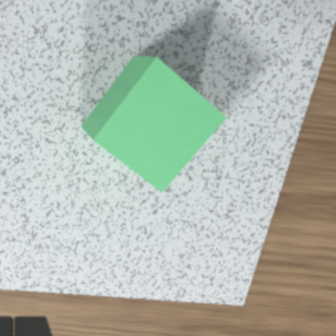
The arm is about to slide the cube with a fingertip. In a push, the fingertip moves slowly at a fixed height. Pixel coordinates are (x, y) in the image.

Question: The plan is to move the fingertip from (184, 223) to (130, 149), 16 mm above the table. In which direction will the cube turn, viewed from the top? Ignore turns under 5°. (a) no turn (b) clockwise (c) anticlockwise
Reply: b
